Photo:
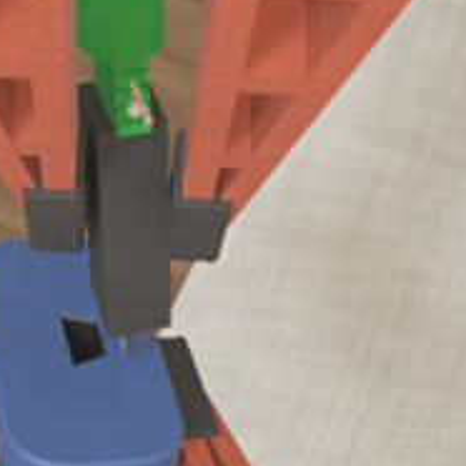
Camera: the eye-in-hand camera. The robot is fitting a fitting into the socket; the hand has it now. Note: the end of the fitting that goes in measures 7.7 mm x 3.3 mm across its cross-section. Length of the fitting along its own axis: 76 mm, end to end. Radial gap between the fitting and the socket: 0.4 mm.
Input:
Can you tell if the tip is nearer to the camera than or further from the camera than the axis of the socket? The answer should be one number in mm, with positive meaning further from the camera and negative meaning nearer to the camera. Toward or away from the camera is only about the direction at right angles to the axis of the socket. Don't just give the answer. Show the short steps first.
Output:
Tip at (131, 337), socket at (84, 338)
Gap along the axis ≈ 0.4 mm
Pushed straight in, it lands at (131, 340)
Its miss has a component of 6.6 px further from the camera
Scale that way ≈ 5.3 px/mm
Offset = 6.6 / 5.3 = 1.2 mm
Answer: 1.2

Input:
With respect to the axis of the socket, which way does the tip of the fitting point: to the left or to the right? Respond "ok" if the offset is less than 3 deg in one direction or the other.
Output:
Right

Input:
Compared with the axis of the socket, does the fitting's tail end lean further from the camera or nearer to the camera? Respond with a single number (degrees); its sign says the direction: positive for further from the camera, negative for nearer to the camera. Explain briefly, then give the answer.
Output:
If it were straight, the fitting would be seen about 47° from end-on
It's seen about 45° from end-on
Its tail end leans 47 - 45 = 2° nearer to the camera, so its tip points further from the camera
Answer: -2
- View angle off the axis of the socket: 47 deg
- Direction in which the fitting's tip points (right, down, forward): [0.09, 0.70, 0.71]
